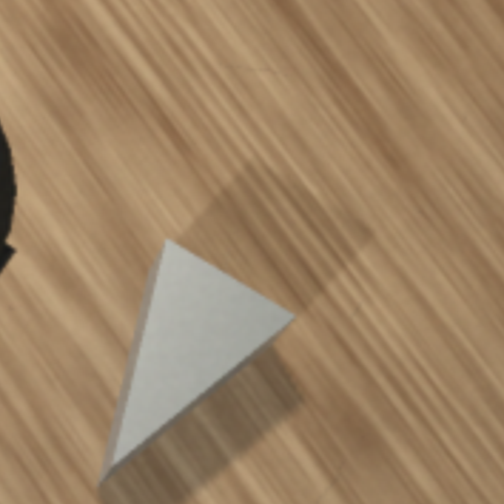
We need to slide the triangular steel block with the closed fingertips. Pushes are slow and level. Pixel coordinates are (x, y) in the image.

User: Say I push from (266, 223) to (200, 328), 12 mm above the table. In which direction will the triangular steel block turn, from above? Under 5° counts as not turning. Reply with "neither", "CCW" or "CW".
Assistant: neither
